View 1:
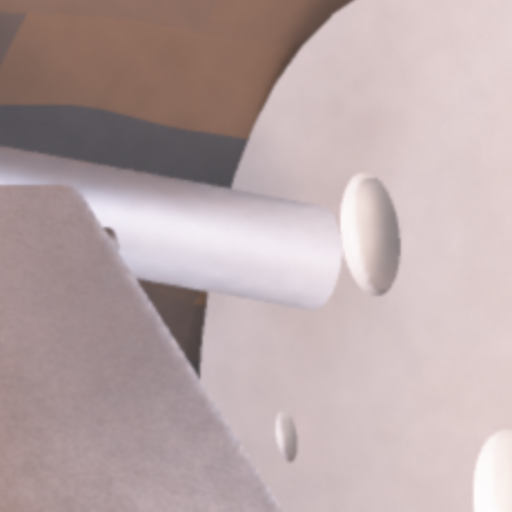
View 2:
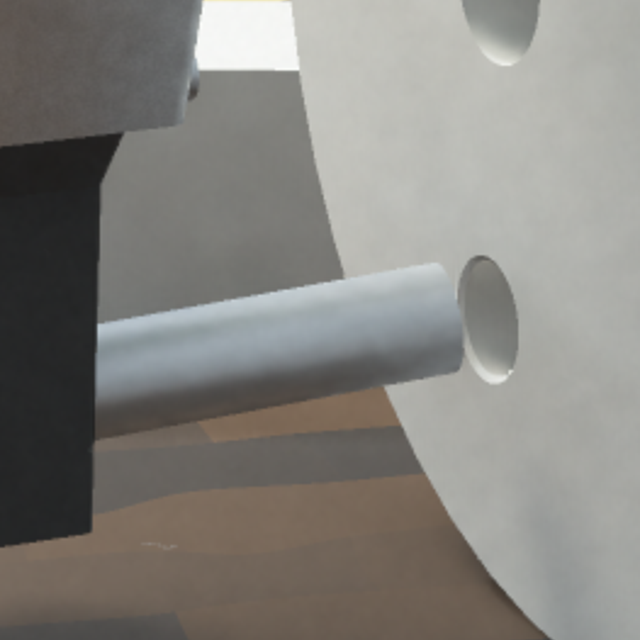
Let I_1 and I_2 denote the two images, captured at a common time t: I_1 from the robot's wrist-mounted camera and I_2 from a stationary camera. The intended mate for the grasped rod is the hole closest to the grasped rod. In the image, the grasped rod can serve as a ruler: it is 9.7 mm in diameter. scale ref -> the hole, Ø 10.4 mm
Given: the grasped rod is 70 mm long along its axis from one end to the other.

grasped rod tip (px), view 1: (314, 257)
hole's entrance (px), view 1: (369, 233)
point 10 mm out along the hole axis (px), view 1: (262, 233)
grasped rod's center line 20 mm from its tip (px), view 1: (104, 218)
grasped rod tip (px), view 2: (444, 317)
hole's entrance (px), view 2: (487, 319)
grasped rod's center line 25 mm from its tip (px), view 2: (167, 369)
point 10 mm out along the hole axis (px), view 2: (385, 333)
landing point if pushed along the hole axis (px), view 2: (497, 310)
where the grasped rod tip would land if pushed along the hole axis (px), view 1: (370, 257)
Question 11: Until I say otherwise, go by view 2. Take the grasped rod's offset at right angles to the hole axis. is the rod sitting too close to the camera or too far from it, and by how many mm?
too close to the camera, 2 mm
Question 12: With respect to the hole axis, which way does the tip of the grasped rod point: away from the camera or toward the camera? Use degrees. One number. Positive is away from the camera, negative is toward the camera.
-10
